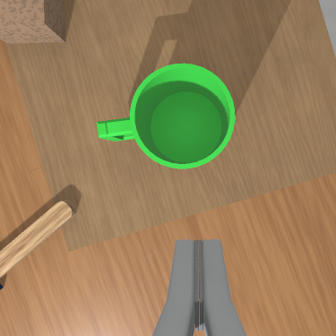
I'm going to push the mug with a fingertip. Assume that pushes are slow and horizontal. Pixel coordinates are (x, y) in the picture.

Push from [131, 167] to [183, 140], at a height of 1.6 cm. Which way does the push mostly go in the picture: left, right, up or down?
right

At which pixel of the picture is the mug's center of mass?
[177, 124]

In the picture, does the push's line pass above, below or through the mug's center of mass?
Below it

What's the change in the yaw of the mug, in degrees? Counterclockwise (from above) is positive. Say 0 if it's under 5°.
28
